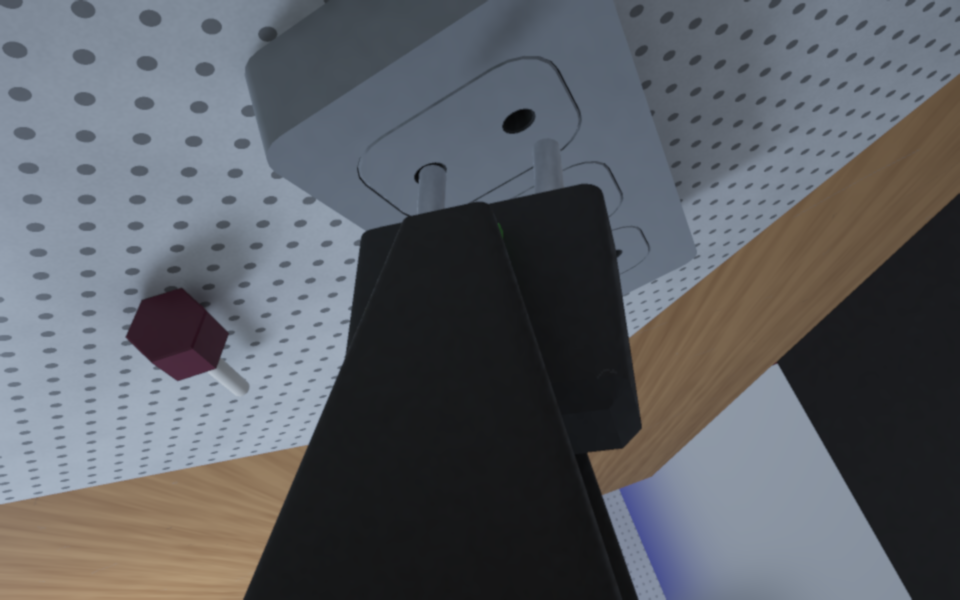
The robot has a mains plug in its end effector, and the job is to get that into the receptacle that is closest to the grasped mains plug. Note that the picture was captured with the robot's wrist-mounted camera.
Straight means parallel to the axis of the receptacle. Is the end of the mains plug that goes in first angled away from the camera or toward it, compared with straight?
away
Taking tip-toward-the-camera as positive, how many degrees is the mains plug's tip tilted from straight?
-14.6 degrees
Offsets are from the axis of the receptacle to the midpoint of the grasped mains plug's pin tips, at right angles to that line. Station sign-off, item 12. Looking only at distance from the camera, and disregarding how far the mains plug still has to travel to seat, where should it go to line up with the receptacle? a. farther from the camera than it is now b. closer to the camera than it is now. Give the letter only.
a
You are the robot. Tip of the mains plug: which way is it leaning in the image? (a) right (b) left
a
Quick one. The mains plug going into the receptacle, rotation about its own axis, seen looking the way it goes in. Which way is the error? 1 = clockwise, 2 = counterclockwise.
1
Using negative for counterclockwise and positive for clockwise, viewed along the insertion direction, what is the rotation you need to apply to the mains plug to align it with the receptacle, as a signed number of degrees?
-9.0°
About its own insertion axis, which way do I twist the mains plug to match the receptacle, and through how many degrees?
Counterclockwise, through 9.0 degrees.
